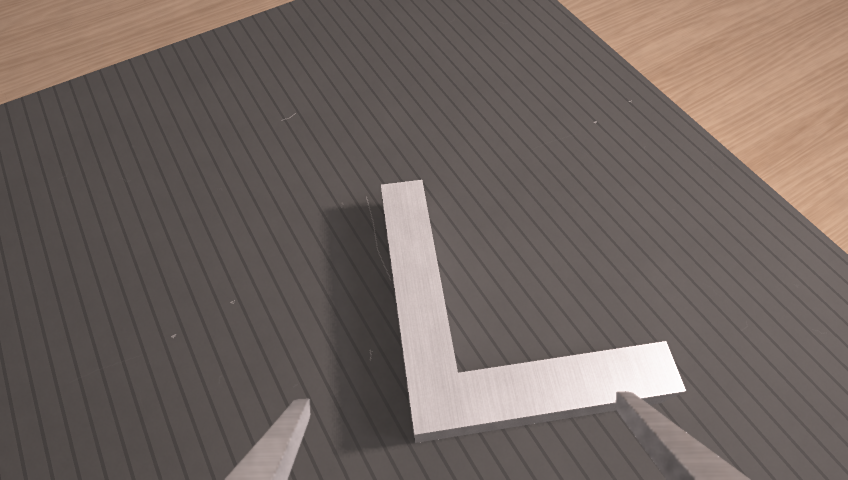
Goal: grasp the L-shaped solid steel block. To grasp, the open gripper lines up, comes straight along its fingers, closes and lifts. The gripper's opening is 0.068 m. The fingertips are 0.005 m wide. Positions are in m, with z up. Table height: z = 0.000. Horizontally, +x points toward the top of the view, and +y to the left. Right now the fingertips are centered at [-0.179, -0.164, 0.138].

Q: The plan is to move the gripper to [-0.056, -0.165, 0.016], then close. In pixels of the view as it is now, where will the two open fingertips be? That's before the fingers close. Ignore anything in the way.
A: [378, 218] and [501, 216]

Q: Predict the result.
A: It swings in the fingers, since they grip too far from its center of mass.

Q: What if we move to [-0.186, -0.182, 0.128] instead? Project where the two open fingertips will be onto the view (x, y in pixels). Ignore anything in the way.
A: [391, 446] and [682, 438]

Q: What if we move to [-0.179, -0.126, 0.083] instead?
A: [223, 440] and [438, 435]

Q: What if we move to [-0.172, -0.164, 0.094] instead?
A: [340, 410] and [562, 404]

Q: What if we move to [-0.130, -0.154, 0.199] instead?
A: [210, 15] and [626, 10]
